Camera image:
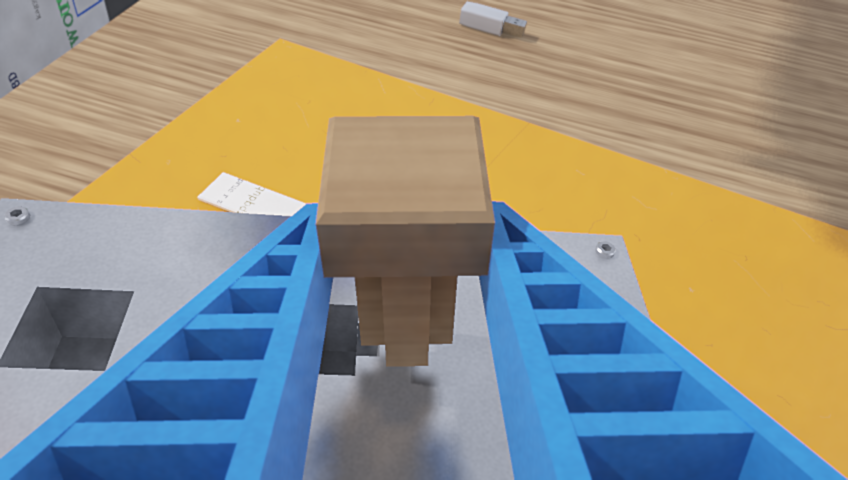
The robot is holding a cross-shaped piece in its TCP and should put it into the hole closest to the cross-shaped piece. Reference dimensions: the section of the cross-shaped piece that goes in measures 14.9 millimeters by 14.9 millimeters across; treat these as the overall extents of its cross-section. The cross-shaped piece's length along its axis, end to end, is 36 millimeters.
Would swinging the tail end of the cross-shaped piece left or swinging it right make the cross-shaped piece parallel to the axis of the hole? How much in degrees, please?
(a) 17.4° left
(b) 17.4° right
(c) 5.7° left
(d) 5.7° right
d

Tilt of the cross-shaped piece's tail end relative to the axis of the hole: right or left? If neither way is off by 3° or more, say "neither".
Left

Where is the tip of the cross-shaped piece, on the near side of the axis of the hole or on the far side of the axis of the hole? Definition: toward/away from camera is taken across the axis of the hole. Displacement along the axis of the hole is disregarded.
Near side

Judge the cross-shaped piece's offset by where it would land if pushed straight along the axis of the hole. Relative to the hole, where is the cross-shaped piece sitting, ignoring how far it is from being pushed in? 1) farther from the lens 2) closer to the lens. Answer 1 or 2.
2

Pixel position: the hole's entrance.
[337, 338]

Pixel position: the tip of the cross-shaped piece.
[406, 328]

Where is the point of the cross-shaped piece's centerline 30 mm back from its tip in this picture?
[405, 194]

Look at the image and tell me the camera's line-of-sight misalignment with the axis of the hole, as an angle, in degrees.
35.0°

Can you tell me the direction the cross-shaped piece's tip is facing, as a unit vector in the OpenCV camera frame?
[-0.01, 0.69, 0.72]

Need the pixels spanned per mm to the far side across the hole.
4.6

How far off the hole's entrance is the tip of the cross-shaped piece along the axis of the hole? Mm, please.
10 mm

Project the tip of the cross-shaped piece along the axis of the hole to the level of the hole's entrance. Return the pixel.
[401, 359]
